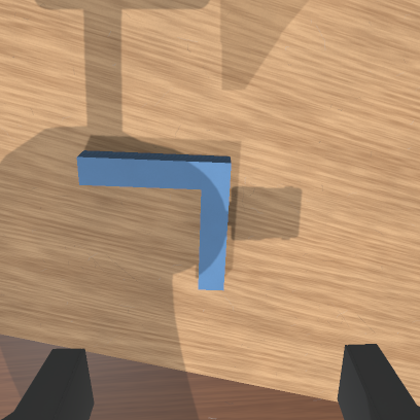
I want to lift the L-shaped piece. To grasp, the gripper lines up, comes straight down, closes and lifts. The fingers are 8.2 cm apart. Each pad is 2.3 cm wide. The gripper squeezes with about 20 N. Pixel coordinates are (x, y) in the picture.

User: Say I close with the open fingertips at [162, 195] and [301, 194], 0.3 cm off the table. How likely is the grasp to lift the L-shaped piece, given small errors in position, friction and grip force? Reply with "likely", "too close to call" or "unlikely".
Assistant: unlikely
